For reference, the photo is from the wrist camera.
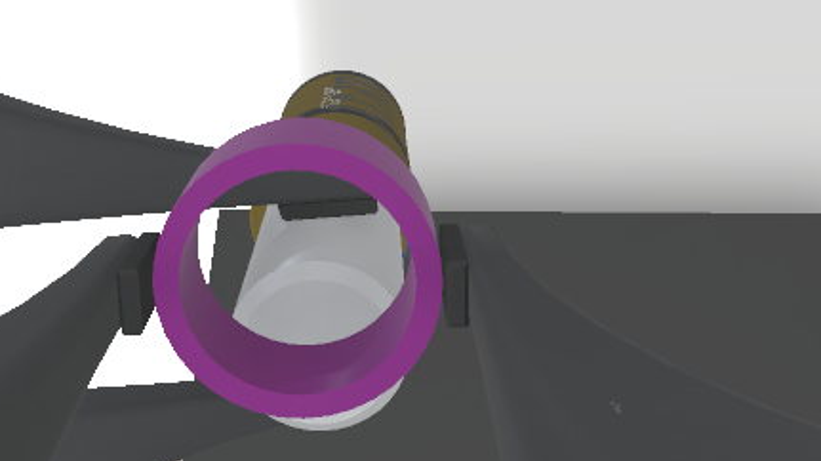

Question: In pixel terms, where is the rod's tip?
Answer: [317, 353]
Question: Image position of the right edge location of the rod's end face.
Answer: [394, 364]
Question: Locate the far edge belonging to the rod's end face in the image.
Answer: [307, 423]
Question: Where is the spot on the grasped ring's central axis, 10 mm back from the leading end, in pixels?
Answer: [299, 270]
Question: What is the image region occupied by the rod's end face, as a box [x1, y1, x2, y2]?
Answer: [241, 280, 394, 423]
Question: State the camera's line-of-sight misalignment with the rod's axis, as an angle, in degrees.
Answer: 24
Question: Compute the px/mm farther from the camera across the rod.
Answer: 6.9
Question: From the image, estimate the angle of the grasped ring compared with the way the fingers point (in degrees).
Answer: 0
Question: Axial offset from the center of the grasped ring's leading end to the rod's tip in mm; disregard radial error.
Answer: 1.9 mm
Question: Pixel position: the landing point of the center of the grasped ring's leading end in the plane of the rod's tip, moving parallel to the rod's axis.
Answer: [305, 240]
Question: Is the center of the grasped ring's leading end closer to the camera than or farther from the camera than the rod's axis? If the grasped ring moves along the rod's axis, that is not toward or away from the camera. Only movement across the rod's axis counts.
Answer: Closer
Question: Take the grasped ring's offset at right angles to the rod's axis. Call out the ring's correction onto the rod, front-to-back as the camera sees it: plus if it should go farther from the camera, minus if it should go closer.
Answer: +15.6 mm
